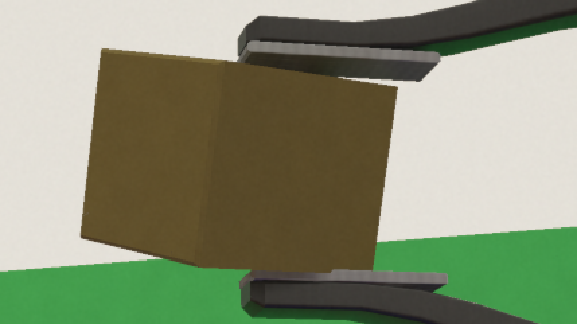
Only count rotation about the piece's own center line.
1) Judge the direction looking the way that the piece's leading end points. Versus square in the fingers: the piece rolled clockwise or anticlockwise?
Anticlockwise
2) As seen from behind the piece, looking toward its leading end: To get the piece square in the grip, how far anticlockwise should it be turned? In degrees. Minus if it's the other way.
-18
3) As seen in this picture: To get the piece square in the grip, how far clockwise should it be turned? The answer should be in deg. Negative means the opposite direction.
-18
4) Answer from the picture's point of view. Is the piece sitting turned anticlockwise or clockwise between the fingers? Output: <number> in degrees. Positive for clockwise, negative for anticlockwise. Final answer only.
+18
